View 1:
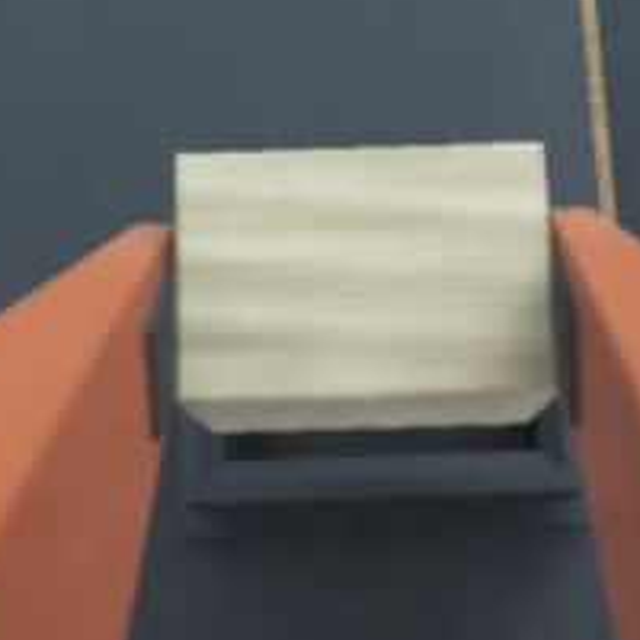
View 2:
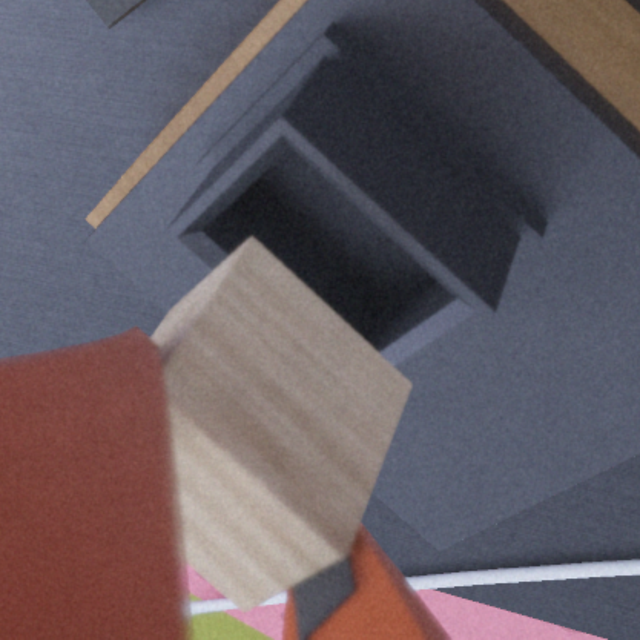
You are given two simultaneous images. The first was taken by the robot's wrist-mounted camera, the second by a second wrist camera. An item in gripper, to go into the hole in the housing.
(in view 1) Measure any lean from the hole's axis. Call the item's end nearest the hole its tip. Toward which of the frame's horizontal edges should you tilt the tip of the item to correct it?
Toward the bottom edge
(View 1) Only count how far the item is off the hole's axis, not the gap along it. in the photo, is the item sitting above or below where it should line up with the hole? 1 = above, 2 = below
2
